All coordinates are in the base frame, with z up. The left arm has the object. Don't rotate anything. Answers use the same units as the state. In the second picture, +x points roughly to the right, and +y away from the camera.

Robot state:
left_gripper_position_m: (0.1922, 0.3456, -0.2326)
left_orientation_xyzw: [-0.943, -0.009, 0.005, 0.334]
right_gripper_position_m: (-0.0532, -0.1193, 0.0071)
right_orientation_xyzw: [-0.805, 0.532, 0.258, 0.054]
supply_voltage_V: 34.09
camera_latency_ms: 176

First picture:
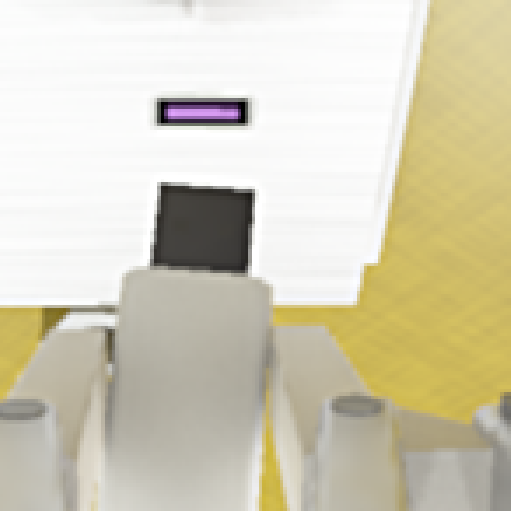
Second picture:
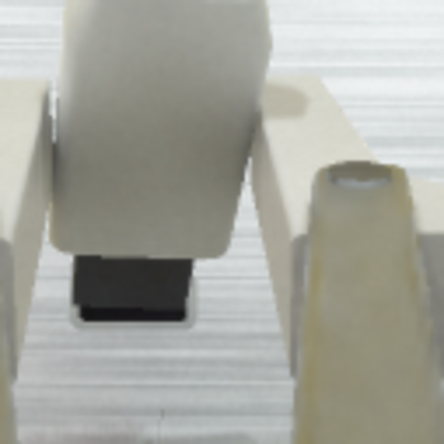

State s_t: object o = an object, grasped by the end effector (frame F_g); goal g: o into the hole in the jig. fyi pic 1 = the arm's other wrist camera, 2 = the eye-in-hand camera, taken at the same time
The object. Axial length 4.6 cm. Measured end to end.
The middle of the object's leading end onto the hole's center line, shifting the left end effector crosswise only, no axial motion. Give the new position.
(0.1924, 0.3500, -0.2326)
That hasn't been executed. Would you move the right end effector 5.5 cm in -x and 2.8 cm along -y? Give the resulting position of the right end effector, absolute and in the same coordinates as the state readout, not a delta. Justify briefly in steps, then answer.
Now at (-0.0532, -0.1193, 0.0071)
Move by (-0.0550, -0.0280, 0.0000)
x: -0.0532 - 0.0550 = -0.1082
y: -0.1193 - 0.0280 = -0.1473
z: 0.0071 + 0.0000 = 0.0071
So: (-0.1082, -0.1473, 0.0071)
